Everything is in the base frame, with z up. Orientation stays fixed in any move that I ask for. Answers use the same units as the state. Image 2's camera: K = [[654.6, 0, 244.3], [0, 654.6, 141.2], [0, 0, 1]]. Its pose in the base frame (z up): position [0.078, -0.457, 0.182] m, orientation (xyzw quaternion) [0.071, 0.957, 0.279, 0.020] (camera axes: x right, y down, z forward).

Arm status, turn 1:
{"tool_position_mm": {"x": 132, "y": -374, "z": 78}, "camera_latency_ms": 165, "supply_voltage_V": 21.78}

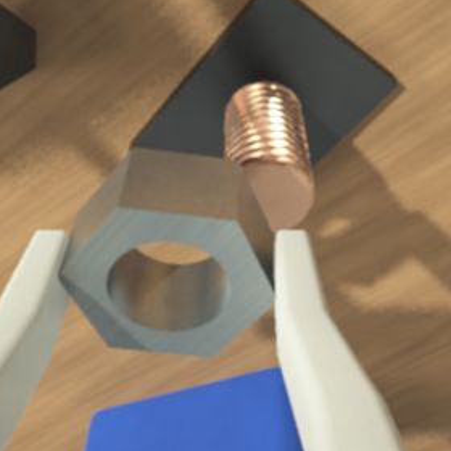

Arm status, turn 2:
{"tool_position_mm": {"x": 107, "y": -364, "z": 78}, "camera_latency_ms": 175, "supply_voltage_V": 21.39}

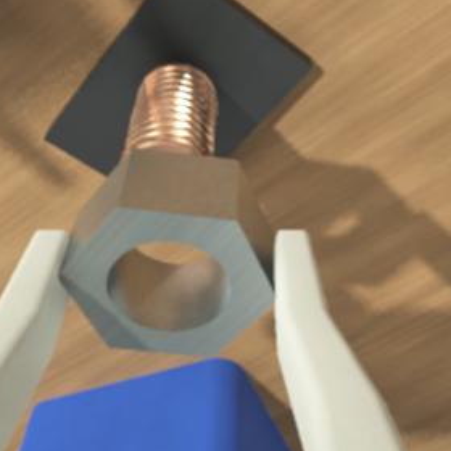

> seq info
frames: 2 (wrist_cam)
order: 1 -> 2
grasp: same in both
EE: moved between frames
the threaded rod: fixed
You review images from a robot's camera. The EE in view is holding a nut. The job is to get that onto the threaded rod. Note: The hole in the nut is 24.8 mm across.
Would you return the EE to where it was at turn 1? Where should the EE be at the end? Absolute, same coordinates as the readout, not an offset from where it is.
{"x": 132, "y": -374, "z": 78}

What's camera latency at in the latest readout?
175 ms

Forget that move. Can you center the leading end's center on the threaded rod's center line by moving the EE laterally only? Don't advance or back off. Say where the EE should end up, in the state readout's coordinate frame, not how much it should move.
{"x": 112, "y": -364, "z": 78}

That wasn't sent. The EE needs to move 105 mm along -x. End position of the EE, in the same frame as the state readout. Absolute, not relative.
{"x": 2, "y": -364, "z": 78}
